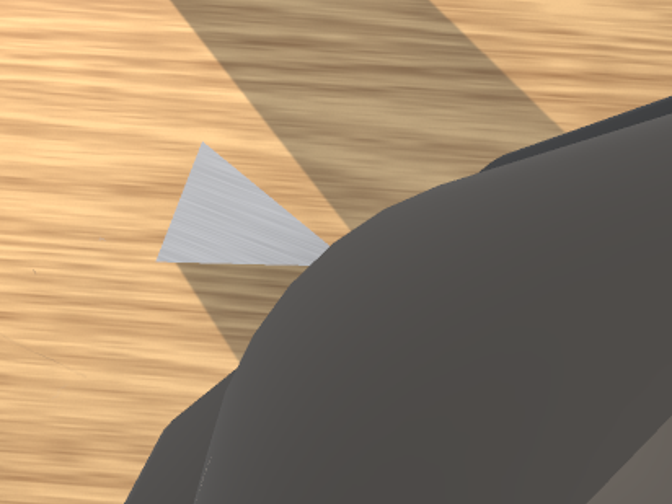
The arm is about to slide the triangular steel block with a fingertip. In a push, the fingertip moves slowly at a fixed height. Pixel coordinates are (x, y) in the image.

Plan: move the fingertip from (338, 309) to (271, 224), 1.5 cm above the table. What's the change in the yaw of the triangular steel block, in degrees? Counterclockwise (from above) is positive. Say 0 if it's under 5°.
40
